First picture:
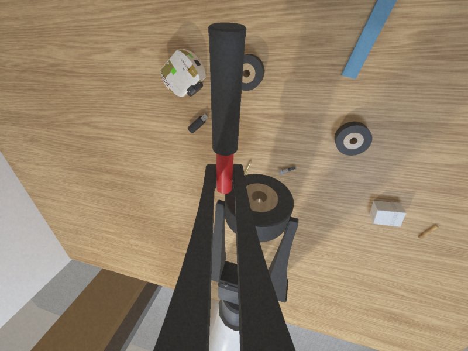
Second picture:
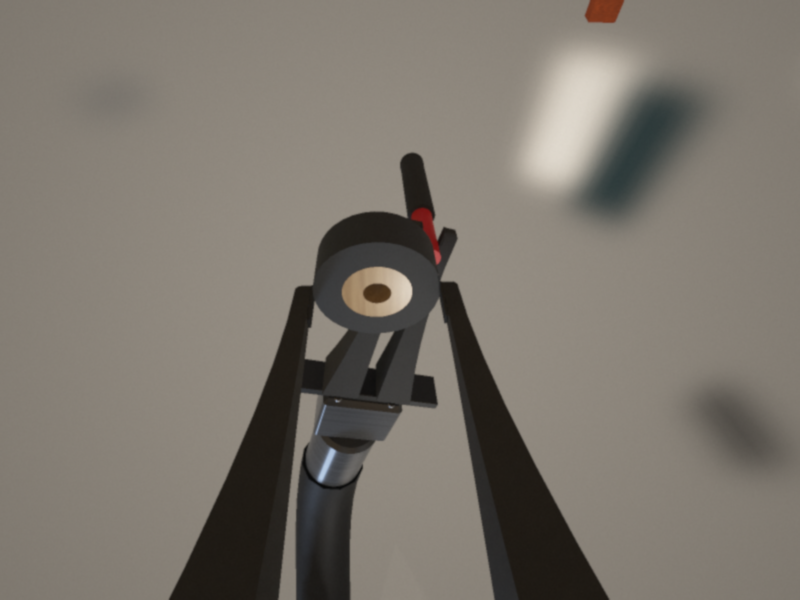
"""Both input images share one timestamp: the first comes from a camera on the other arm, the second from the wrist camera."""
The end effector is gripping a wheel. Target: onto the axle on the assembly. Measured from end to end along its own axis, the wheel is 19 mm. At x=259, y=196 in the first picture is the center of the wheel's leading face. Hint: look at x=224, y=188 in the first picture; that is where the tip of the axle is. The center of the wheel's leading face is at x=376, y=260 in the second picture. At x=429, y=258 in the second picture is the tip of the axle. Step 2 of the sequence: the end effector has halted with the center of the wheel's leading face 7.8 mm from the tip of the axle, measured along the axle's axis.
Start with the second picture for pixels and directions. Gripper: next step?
Move the wheel 22 mm right and 9 mm to the far side. Then guide it straight on.
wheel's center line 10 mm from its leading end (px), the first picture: x=257, y=205
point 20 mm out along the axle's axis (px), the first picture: x=223, y=207
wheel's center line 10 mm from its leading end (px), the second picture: x=376, y=277
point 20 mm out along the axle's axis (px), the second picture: x=435, y=291
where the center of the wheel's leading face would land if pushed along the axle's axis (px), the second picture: x=375, y=248
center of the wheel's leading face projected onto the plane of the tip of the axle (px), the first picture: x=260, y=188

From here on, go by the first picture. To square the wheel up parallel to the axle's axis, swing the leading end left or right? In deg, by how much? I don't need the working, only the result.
0°

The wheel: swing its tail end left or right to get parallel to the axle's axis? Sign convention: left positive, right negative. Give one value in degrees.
0
